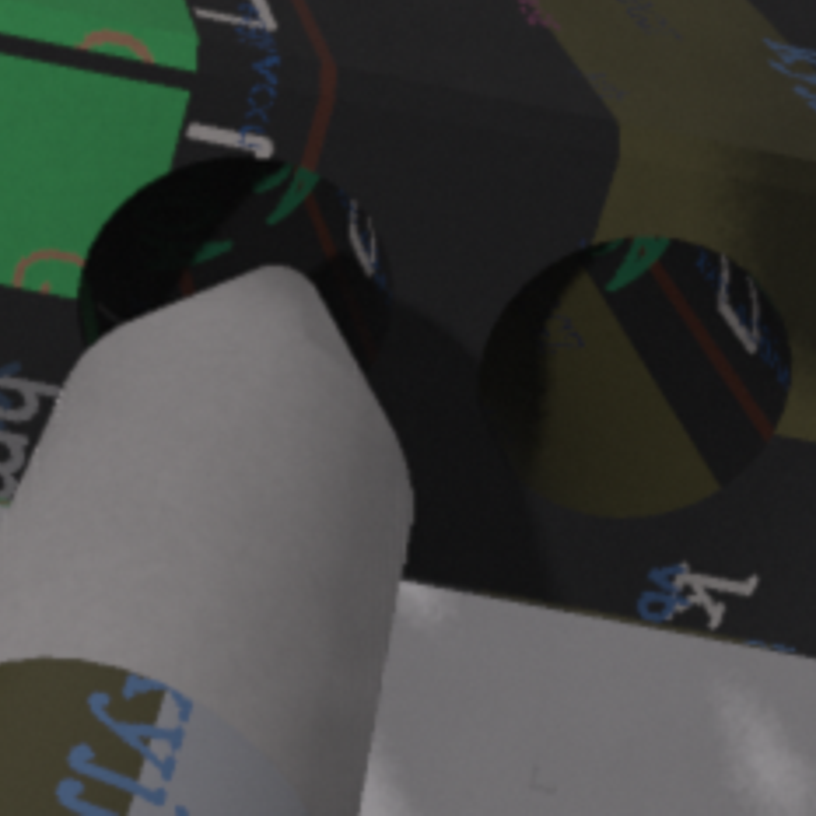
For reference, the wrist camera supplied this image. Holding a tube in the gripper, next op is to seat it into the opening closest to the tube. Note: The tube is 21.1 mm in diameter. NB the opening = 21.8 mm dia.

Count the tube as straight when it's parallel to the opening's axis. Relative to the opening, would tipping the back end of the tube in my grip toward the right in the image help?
Yes
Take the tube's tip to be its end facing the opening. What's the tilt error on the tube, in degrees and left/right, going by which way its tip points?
19° right
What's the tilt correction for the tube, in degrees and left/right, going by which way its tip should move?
19° left
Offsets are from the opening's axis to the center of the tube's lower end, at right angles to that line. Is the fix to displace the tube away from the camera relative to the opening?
Yes
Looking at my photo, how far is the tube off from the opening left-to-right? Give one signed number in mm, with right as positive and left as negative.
+2.9 mm
